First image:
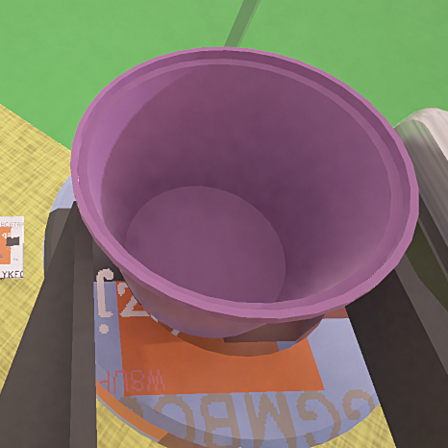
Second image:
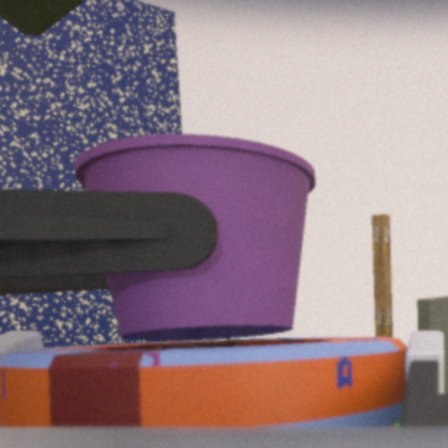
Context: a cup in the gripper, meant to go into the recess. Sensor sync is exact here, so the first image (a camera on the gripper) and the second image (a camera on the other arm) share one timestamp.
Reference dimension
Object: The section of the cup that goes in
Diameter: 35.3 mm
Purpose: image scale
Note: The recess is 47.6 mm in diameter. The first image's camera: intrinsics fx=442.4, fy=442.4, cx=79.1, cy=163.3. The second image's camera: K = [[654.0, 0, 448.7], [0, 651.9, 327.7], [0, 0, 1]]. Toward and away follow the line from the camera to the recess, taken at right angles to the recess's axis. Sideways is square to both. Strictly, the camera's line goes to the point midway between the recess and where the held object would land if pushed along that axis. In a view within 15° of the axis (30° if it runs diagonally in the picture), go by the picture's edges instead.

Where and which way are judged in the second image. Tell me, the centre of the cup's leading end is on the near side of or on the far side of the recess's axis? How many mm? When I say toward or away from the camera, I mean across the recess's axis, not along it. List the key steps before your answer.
The second image: leading end at x=210, y=333, recess at x=218, y=343
The first image: leading end at x=202, y=253, recess at x=221, y=244
Let g be the gap along the axis, d the offset away from the second image's camera, and s the offset to the right in the second image
s ≈ -1.6 mm
In the second image it looks 2.3 mm out along the axis: 1.0 g + 0.03 d = 2.3
In the first image it looks -3.5 mm out along the axis: 0.54 g - 0.64 d + 0.55 s = -3.5
Solving: g = 2.1 mm, d = 5.9 mm
Answer: Far side, 5.9 mm
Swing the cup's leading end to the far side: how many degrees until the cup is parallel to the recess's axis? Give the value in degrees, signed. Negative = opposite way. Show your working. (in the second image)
If it were straight, the cup would be seen about 89° from end-on
It's seen about 95° from end-on
Its rear end leans 95 - 89 = 6° to the far side, so its leading end points to the near side
Answer: +6
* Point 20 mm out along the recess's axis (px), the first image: x=247, y=193
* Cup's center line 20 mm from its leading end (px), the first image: x=216, y=205
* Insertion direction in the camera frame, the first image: [0.00, 0.62, 0.78]
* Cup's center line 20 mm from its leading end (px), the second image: x=206, y=243
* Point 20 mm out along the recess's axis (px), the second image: x=215, y=249
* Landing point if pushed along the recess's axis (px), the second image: x=210, y=343
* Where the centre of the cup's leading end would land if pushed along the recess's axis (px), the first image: x=199, y=257
